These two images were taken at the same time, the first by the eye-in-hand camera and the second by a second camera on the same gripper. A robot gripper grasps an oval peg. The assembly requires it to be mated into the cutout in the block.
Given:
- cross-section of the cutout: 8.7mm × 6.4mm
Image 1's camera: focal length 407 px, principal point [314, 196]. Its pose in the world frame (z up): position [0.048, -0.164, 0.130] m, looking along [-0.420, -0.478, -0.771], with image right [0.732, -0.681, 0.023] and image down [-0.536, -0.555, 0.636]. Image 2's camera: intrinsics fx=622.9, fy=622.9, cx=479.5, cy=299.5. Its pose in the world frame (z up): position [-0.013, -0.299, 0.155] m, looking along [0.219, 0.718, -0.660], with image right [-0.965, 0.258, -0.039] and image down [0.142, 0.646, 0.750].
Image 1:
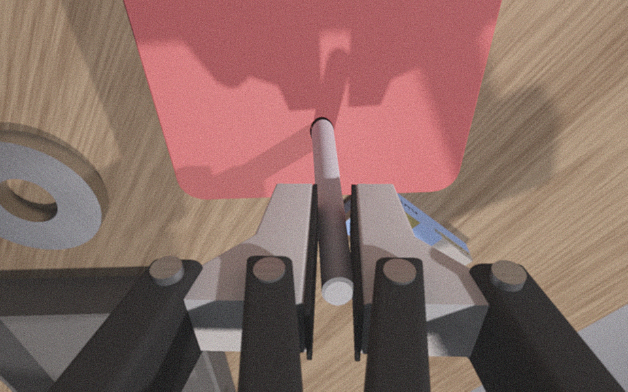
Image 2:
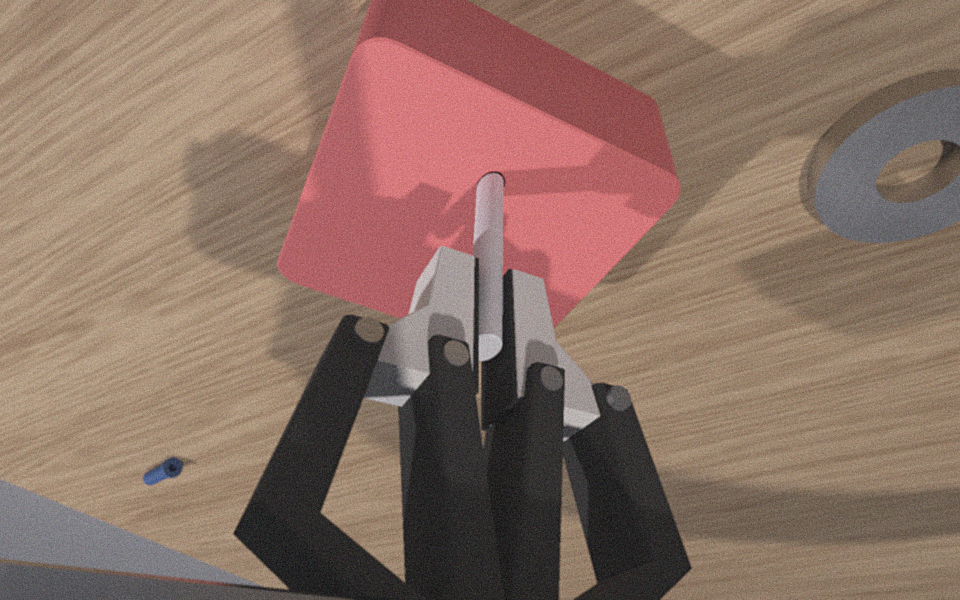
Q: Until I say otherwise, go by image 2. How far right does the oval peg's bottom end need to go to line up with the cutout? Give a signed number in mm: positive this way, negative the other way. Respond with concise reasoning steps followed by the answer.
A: Tip at [490, 185], cutout at [490, 184]
Gap along the axis ≈ 0.3 mm
Pushed straight in, it lands at [490, 184]
Its miss has a component of 0.8 px left
Scale that way ≈ 4.14 px/mm
Offset = 0.8 / 4.14 = 0.2 mm
So: 0.2

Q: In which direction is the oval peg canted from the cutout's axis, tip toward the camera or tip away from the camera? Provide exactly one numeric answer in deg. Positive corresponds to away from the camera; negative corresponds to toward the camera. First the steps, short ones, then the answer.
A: If it were straight, the oval peg would be seen about 38° from end-on
It's seen about 36° from end-on
Its back end leans 38 - 36 = 2° toward the camera, so its tip points away from the camera
So: 2

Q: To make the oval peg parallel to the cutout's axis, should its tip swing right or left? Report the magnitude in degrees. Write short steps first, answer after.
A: Tip at [490, 185]
50 mm back along its center line: [484, 344]
If it were straight, that would be at [482, 352]
The difference has a component of 1.6 px right
At about 5.35 px/mm, that's 1.6 / 5.35 = 0.3 mm
Its back end leans asin(0.3 / 50) = 0° that way
So: 0°

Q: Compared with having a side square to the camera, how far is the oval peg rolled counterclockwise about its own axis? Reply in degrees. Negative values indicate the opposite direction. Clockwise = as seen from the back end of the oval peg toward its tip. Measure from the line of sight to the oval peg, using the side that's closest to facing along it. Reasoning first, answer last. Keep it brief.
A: Across its tip, its midline runs from [481, 181] to [498, 189]
Square to the camera, that would run from [480, 185] to [500, 185]
So it's rolled about 26° clockwise
So: -26

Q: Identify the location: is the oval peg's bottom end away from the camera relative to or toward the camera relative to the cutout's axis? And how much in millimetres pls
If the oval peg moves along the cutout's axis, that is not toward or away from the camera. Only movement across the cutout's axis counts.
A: toward, 0.1 mm
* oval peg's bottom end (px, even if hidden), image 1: [322, 131]
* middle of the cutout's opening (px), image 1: [321, 131]
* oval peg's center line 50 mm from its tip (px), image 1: [338, 288]
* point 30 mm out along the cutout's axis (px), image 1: [327, 204]
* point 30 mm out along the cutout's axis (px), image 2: [487, 274]
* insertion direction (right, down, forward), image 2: [0.04, -0.75, 0.66]
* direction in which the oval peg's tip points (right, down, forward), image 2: [0.03, -0.72, 0.70]
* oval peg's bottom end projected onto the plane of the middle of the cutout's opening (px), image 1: [322, 131]
